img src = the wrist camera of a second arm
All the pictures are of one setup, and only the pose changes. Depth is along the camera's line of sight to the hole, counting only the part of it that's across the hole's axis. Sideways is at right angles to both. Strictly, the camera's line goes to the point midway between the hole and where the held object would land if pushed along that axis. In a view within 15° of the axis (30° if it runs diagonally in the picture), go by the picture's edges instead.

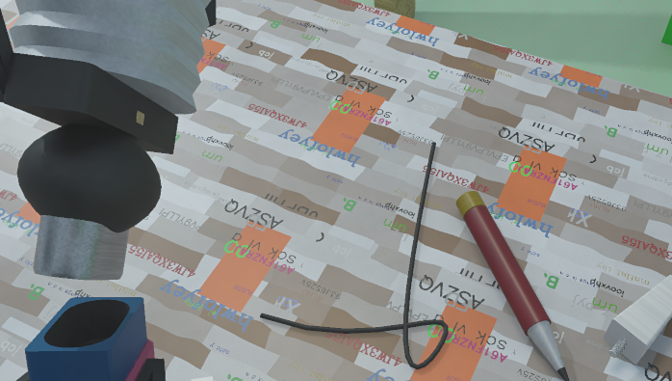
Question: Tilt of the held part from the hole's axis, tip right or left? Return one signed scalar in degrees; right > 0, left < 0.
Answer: -14

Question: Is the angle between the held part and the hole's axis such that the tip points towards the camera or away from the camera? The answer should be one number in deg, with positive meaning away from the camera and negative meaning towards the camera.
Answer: -17

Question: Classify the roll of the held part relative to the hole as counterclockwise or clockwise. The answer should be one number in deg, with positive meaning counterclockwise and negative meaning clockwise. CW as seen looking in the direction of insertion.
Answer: -8

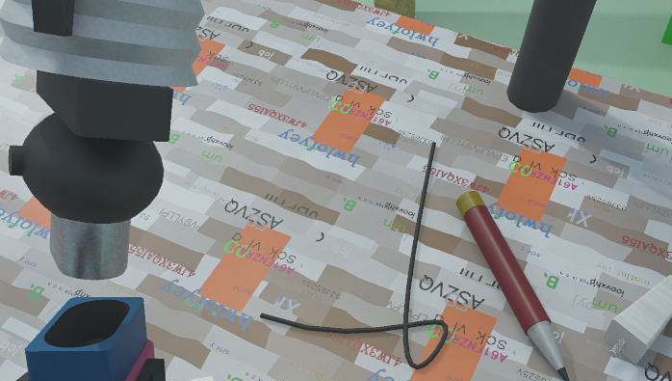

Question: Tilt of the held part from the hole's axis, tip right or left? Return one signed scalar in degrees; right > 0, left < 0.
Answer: -8

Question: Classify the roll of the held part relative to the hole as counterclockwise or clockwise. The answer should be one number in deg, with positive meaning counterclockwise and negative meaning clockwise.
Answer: 29

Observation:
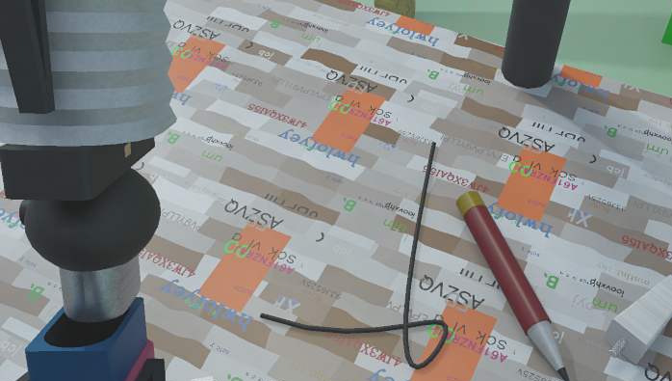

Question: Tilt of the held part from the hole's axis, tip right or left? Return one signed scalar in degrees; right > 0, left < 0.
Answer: 0

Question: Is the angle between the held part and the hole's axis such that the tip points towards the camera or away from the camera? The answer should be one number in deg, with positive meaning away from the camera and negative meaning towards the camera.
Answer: 0

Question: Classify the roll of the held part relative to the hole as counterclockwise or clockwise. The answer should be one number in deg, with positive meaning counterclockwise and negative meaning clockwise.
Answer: 0
